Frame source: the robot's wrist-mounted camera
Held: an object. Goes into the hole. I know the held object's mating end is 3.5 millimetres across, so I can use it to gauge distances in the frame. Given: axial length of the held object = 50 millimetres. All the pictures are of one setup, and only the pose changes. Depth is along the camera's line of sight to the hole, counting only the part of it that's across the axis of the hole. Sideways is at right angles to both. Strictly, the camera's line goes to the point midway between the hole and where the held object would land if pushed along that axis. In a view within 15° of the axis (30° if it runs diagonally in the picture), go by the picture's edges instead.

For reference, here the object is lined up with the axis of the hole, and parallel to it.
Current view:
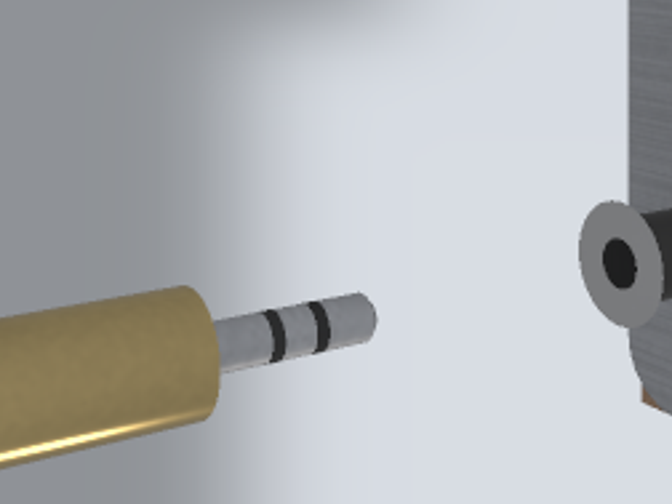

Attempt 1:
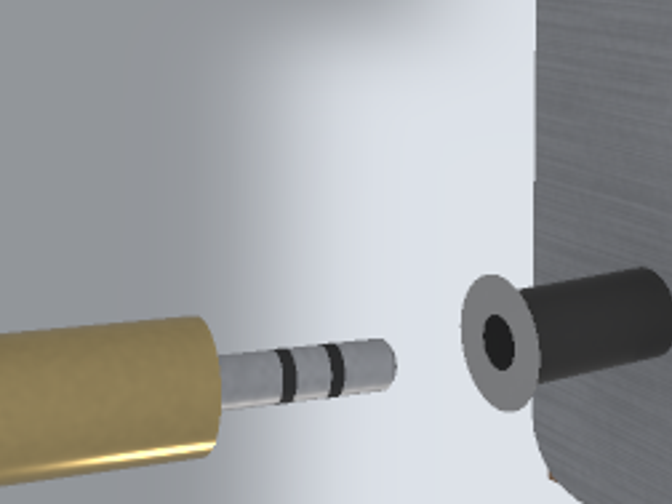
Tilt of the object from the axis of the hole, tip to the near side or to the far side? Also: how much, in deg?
4 deg to the near side

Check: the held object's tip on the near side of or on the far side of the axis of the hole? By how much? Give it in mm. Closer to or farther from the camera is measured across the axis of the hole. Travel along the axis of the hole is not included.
3.8 mm to the near side

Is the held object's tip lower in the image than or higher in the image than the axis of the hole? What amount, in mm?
0.1 mm higher
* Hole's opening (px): [498, 342]

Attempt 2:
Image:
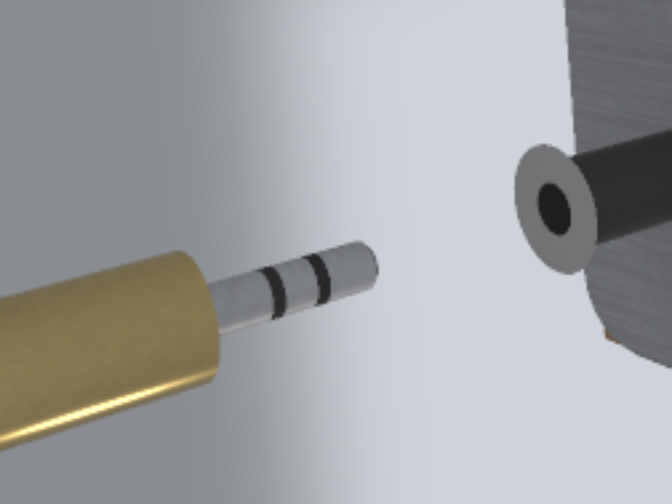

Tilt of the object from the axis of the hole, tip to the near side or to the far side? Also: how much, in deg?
1 deg to the near side

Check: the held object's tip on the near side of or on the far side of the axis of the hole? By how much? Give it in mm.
0.0 mm

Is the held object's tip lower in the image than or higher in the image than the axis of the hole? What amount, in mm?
0.0 mm
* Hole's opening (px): [554, 208]

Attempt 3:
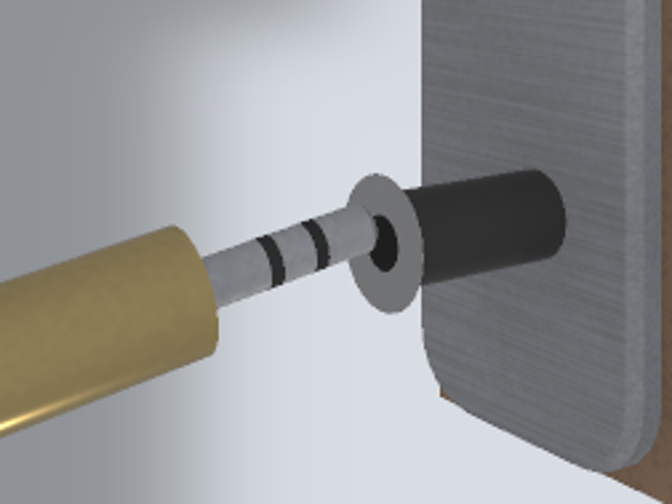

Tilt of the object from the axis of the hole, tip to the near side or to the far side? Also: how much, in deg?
7 deg to the near side

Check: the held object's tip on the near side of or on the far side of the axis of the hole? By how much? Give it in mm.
3.0 mm to the near side

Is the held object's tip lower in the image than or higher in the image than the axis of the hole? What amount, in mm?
1.4 mm higher
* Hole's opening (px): [382, 243]

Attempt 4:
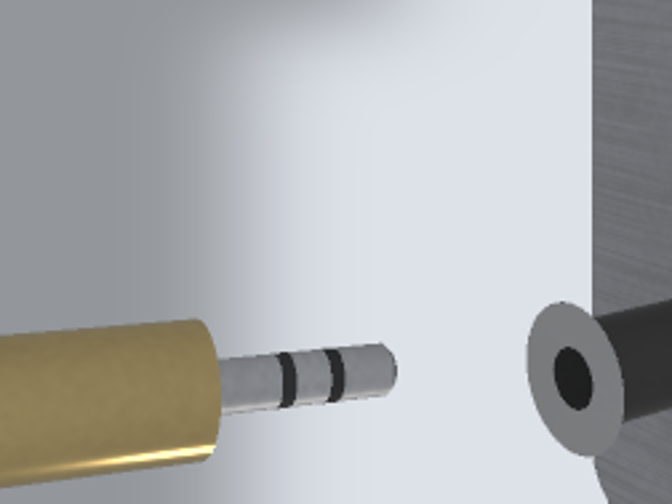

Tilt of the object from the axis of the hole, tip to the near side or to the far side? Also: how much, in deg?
5 deg to the near side

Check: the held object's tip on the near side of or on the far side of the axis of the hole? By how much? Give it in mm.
8.4 mm to the far side

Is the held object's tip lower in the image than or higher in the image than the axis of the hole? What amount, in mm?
3.5 mm higher
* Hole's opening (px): [573, 378]

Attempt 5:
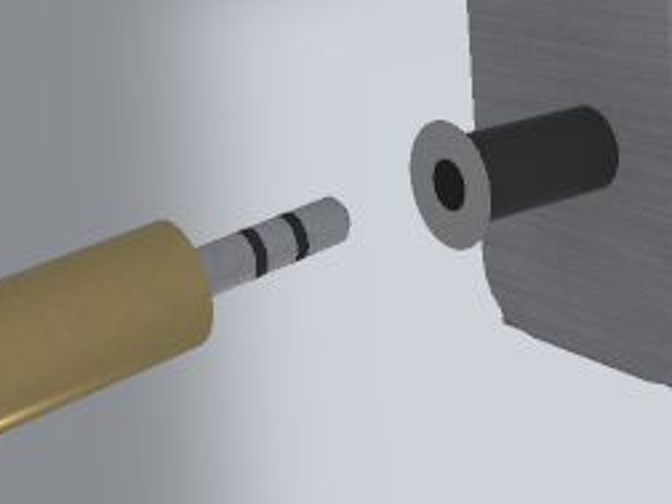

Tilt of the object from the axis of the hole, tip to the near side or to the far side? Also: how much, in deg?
1 deg to the far side

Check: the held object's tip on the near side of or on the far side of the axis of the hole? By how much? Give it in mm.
0.1 mm to the far side

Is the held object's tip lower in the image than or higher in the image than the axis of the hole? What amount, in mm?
0.2 mm lower
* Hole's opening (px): [449, 184]
